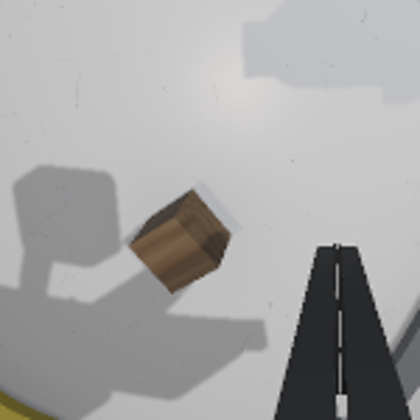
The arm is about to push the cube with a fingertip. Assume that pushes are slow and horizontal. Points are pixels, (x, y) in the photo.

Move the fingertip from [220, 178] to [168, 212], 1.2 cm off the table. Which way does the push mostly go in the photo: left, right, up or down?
left

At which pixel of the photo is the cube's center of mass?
[181, 240]

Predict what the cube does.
It slides, and turns counterclockwise by about 35° (seen from above).
